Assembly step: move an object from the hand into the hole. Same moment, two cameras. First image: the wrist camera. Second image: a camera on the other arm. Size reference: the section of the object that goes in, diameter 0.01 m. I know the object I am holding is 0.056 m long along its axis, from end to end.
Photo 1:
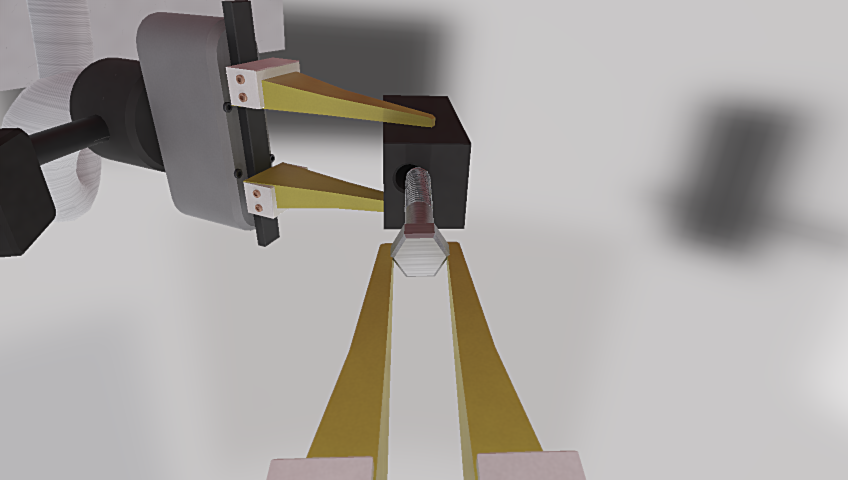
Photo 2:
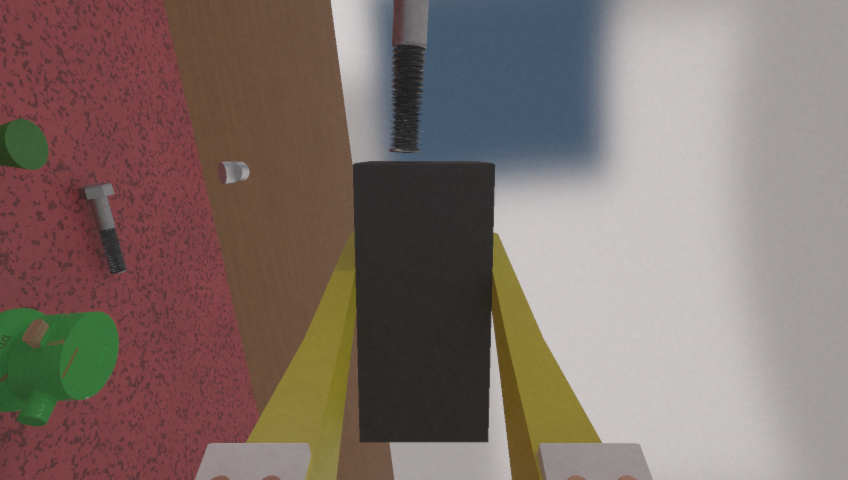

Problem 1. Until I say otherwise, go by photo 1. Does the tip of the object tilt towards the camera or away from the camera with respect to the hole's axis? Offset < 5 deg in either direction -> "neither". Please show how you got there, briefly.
If it were straight, the object would be seen about 22° from end-on
It's seen about 25° from end-on
Its tail end leans 25 - 22 = 3° away from the camera, so its tip points towards the camera
Answer: neither

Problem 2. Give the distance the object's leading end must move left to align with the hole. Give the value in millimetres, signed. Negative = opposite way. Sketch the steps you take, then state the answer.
Tip at x=417, y=178, hole at x=409, y=178
Gap along the axis ≈ 2.9 mm
Pushed straight in, it lands at x=417, y=175
Its miss has a component of 8.3 px right
Scale that way ≈ 2.48 px/mm
Offset = 8.3 / 2.48 = 3.3 mm
Answer: 3.3
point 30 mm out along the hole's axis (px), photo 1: x=413, y=210
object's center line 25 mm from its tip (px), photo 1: x=418, y=208
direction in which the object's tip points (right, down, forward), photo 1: [-0.02, -0.53, 0.85]
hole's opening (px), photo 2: x=409, y=162
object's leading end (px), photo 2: x=405, y=152
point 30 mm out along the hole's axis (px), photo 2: x=408, y=53
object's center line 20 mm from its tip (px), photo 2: x=407, y=80
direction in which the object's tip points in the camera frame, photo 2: [-0.05, 0.97, 0.22]
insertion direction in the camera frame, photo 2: [0.00, 0.98, 0.17]
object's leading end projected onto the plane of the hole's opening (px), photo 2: x=405, y=162
